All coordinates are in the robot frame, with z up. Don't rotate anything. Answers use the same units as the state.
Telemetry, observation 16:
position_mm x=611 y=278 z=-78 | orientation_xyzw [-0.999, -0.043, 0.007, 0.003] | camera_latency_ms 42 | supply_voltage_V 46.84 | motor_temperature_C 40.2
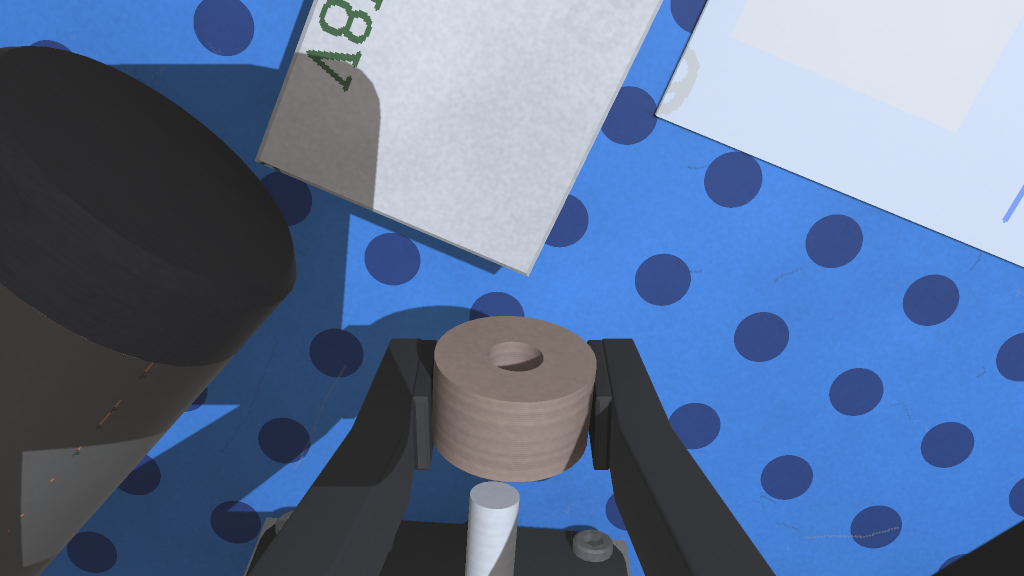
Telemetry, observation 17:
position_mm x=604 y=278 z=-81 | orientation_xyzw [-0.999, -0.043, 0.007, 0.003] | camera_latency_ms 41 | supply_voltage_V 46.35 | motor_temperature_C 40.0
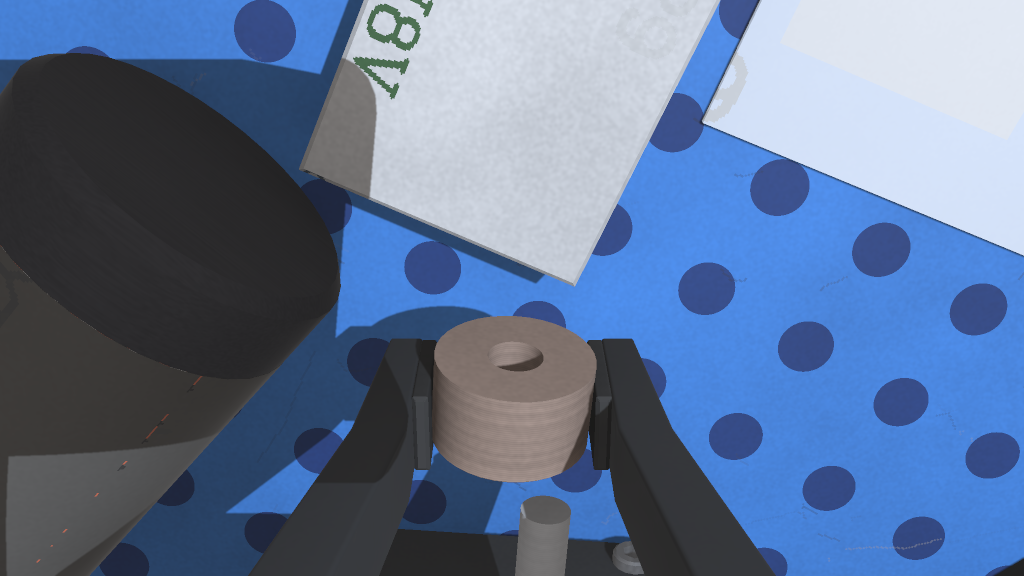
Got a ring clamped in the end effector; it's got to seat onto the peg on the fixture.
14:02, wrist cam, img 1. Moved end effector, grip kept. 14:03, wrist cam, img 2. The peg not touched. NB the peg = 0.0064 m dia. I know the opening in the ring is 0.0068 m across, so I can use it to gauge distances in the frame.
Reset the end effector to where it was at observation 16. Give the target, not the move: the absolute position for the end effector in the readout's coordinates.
x=611 y=278 z=-78

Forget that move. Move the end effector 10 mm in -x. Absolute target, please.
x=594 y=278 z=-81
